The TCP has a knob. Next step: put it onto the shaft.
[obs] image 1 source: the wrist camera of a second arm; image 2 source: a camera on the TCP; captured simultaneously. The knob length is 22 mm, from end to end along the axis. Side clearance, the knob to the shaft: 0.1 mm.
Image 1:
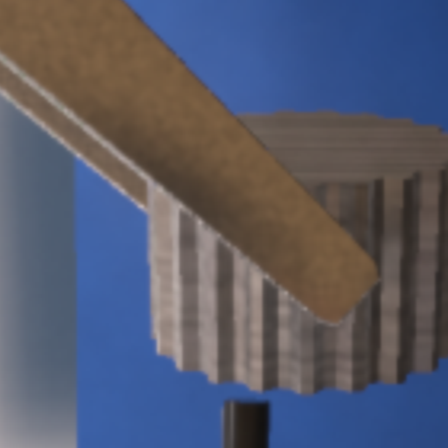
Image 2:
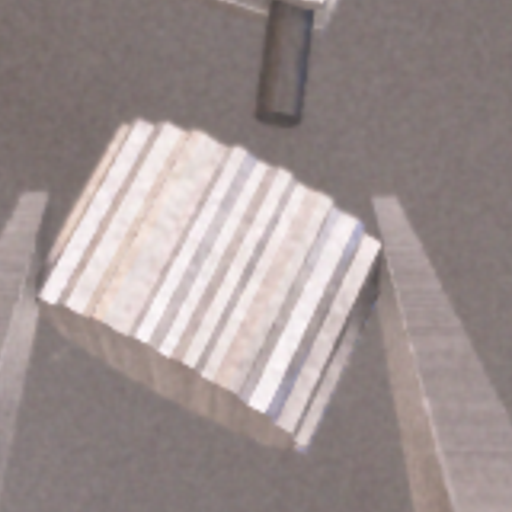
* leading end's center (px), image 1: [305, 333]
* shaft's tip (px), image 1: [246, 400]
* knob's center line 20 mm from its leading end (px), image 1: [307, 162]
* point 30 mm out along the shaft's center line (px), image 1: [253, 140]
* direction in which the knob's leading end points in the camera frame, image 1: [0.01, 0.94, 0.34]
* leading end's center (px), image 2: [252, 201]
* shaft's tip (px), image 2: [277, 119]
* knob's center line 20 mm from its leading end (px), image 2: [171, 359]
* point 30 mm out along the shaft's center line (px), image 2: [242, 391]
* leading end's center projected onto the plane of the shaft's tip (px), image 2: [261, 134]
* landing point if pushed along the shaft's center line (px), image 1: [303, 403]
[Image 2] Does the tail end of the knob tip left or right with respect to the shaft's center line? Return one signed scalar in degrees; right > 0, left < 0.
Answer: -19.2
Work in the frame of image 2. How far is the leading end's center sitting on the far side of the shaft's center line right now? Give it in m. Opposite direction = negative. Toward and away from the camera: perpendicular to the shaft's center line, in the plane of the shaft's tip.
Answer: +0.0066
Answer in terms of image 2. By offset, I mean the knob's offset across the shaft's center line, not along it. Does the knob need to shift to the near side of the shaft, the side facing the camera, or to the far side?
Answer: near
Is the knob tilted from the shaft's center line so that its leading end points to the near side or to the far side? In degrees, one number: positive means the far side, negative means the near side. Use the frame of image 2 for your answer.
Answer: +0.6
